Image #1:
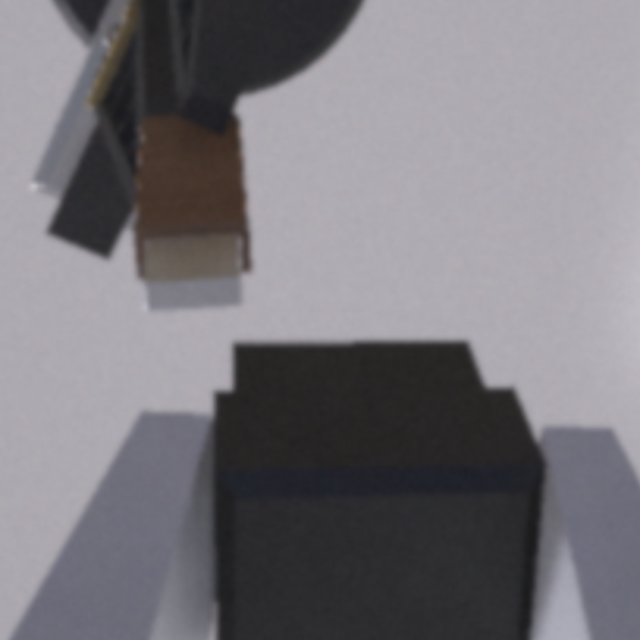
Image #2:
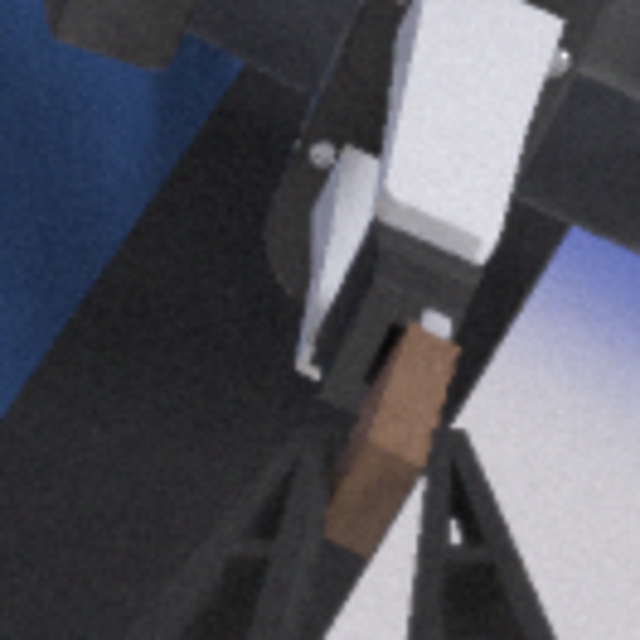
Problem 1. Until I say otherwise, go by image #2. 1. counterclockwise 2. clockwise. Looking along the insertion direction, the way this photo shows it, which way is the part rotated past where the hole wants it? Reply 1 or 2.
2
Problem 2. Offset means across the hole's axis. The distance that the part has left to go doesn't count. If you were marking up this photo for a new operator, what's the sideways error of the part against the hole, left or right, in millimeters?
Right, 3.6 mm
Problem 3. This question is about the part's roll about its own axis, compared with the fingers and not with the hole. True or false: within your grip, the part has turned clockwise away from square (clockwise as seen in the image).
True
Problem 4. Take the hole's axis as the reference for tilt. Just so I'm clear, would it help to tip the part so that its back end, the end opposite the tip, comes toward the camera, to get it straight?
No
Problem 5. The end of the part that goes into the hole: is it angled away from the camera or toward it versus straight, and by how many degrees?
Away from the camera, 2.4°
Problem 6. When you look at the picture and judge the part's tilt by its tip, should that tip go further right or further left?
The tip should go further left.
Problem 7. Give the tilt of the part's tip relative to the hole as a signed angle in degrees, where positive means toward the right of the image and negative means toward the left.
+4.9°
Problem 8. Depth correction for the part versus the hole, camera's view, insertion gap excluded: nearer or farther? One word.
farther
